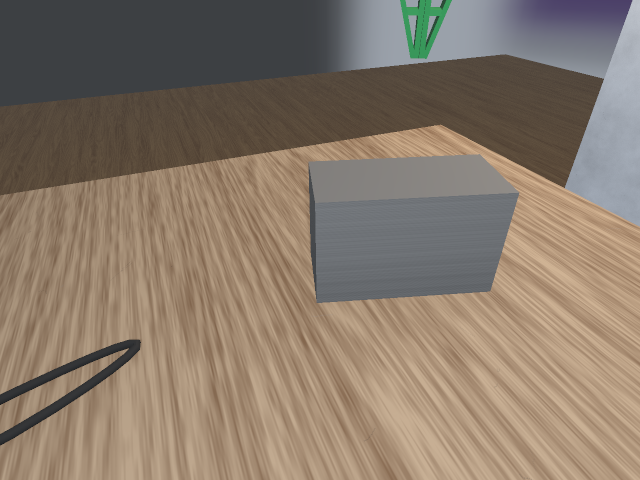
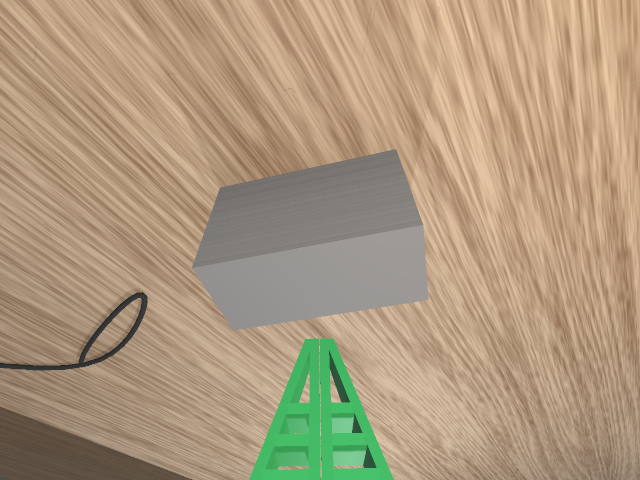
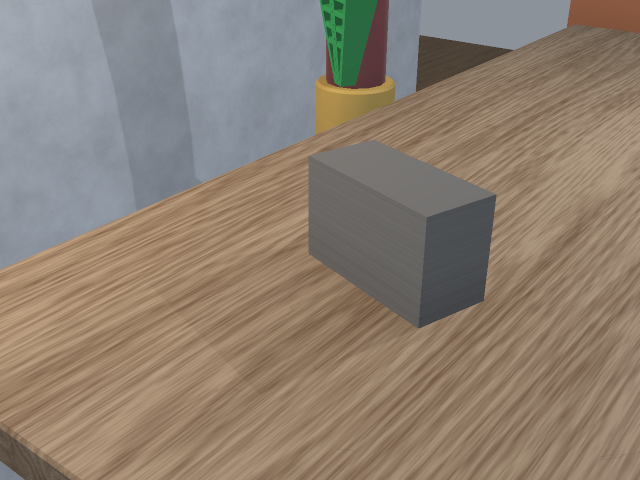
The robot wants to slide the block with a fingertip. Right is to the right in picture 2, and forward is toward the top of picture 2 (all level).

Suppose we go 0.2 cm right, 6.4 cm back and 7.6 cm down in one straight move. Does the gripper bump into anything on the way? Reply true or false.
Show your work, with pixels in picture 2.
Path of the gripper's tip: (319, 346) to (320, 296)
Height above the table: 13.3 cm to 5.7 cm
After 8.0 cm, a finger hits the block at (329, 307).
Answer: true
